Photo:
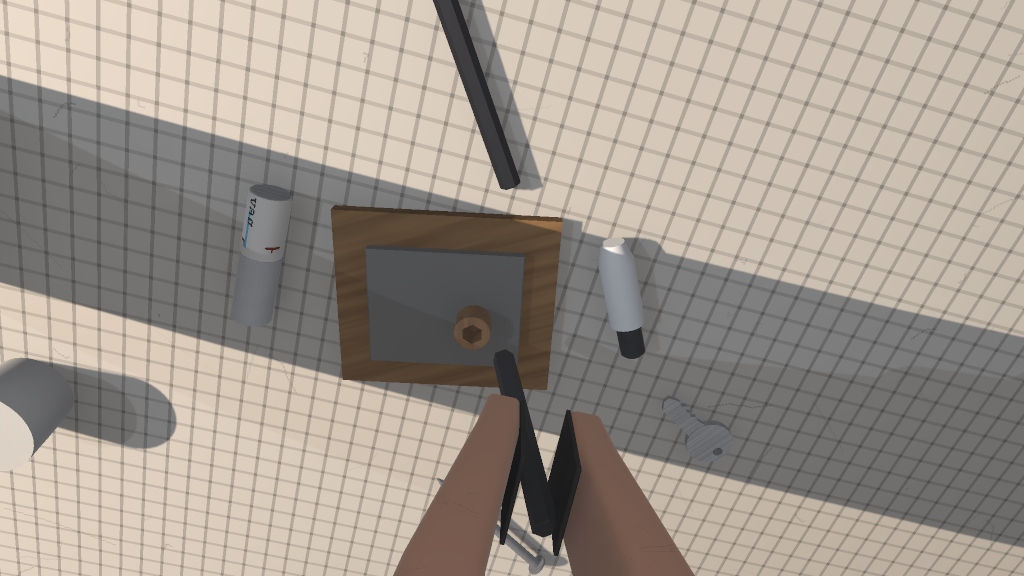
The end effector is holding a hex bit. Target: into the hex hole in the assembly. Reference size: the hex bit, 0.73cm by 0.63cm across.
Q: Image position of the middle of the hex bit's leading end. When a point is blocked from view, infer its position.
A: (503, 356)
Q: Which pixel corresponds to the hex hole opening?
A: (472, 334)
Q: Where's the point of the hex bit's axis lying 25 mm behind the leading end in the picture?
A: (516, 410)
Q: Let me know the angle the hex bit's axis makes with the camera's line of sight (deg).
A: 42 deg
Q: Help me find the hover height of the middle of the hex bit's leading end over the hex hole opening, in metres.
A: 0.011 m
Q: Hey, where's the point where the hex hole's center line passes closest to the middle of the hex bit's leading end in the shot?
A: (470, 349)
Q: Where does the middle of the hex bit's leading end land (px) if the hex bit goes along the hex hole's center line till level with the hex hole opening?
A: (503, 341)
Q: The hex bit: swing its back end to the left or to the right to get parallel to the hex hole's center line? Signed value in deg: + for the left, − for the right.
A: 12
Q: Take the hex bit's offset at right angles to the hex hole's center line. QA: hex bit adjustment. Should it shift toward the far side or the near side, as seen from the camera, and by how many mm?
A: Near side, 2 mm
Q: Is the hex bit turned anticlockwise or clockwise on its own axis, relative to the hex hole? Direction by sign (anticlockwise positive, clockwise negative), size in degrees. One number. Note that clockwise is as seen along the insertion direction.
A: -8
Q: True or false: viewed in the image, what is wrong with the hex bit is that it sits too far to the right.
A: True
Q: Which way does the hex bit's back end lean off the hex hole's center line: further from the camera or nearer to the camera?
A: further
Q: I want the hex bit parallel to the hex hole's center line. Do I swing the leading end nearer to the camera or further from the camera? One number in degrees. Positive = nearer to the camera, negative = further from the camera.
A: -9
